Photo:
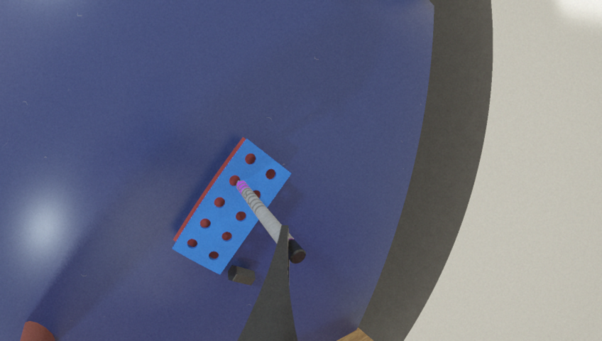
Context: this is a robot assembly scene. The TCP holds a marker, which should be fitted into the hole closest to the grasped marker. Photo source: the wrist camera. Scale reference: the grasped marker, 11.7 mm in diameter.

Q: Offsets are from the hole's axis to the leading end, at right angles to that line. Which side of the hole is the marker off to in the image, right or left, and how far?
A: Right, 3 mm
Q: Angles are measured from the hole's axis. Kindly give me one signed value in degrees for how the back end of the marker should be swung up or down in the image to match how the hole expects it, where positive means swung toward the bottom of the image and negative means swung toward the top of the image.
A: -10°
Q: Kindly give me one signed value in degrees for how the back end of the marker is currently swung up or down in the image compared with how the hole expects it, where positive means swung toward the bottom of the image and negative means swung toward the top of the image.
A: +10°
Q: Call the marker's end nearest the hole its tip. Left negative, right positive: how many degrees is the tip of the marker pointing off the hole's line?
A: -6°
